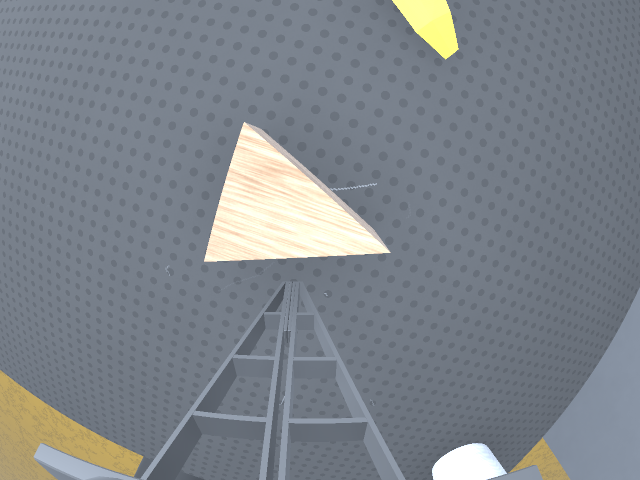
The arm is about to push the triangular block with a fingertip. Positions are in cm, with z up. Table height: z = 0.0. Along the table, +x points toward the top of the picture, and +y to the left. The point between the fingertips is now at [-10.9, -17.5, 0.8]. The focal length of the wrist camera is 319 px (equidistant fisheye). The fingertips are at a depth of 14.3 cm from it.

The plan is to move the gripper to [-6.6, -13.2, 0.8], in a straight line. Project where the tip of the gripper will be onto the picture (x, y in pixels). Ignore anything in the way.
[192, 193]

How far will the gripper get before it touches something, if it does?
About 2.7 cm

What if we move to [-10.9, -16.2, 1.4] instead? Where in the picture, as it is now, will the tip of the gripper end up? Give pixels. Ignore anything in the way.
[261, 292]

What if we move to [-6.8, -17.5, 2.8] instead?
[286, 205]

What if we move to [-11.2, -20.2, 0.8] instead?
[352, 293]

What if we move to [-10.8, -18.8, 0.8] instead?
[321, 284]
